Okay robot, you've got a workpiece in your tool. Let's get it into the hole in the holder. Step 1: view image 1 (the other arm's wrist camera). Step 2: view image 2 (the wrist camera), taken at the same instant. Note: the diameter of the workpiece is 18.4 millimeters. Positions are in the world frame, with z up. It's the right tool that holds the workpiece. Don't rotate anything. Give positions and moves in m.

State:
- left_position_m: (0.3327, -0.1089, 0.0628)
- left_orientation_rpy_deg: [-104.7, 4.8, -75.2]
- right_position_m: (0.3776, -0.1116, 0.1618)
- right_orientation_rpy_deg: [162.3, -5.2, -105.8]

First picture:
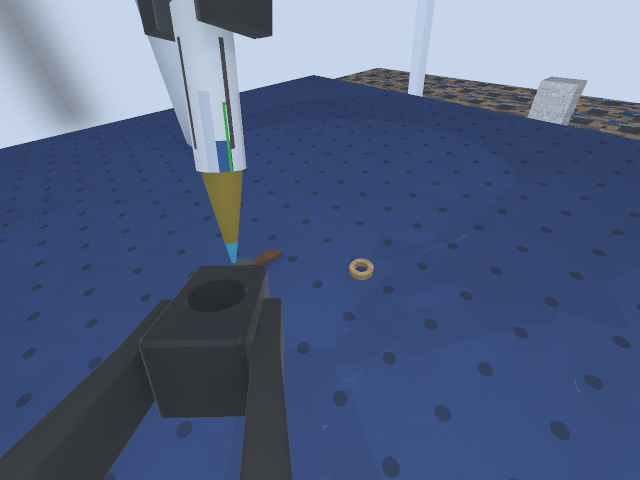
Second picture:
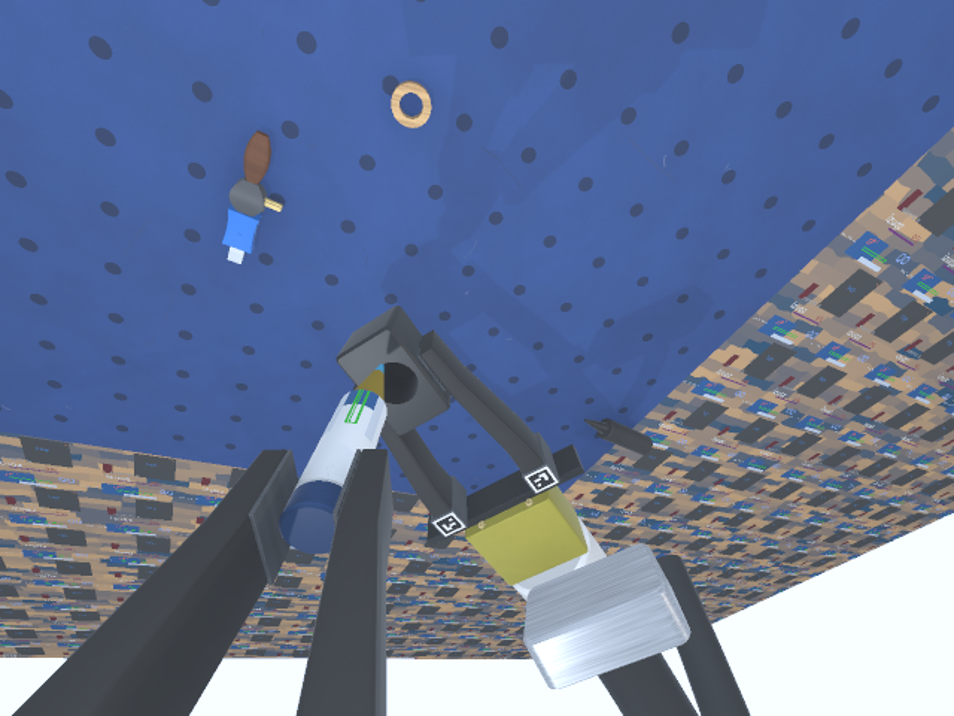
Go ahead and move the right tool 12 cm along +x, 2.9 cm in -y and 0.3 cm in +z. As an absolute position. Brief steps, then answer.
Now at (0.3776, -0.1116, 0.1618)
Move by (0.1200, -0.0290, 0.0030)
x: 0.3776 + 0.1200 = 0.4976
y: -0.1116 - 0.0290 = -0.1406
z: 0.1618 + 0.0030 = 0.1648
Final answer: (0.4976, -0.1406, 0.1648)
